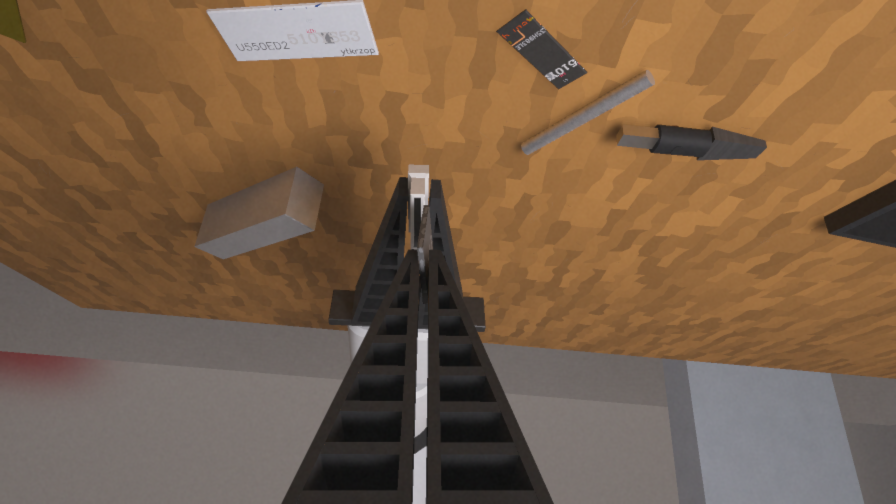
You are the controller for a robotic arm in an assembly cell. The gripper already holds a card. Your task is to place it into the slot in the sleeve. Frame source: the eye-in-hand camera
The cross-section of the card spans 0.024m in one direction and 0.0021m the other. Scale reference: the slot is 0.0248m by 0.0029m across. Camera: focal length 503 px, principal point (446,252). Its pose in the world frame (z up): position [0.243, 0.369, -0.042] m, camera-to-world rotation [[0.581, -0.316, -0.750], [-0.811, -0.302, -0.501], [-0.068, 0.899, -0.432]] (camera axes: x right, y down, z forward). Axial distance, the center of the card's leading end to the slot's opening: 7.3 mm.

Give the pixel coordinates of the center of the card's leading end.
(428,231)
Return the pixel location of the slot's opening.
(417,223)
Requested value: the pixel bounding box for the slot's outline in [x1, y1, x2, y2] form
[413, 197, 421, 247]
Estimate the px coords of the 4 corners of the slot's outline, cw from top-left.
(413,197), (421,197), (420,247), (413,247)
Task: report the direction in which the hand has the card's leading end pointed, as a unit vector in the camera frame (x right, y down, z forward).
[0.03, -0.54, 0.84]
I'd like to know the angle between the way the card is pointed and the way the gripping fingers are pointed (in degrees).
8
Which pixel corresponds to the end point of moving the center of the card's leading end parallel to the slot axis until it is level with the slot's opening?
(428,221)
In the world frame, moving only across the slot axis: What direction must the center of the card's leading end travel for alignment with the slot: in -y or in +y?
+y
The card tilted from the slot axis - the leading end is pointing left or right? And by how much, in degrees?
3° right
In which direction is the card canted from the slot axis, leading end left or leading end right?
Right
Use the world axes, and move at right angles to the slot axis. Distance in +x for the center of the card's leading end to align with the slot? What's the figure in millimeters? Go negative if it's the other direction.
-3
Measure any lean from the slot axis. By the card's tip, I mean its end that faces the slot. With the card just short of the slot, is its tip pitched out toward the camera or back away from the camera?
Back away from the camera
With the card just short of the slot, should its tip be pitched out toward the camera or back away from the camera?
Out toward the camera
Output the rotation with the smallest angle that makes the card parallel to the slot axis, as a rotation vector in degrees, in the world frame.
[5, -2, -2]
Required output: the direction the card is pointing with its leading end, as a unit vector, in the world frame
[-0.44, -0.29, -0.85]
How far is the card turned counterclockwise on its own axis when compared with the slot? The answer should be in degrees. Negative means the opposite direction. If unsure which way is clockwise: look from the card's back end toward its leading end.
+6
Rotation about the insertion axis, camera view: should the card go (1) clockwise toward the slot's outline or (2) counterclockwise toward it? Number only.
1
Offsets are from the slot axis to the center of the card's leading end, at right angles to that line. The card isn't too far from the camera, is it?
No, it isn't.
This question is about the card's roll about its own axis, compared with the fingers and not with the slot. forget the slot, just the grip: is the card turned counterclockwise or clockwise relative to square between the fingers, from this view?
counterclockwise
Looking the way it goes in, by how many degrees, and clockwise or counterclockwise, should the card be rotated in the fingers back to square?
It should be rotated 6° clockwise back to square.
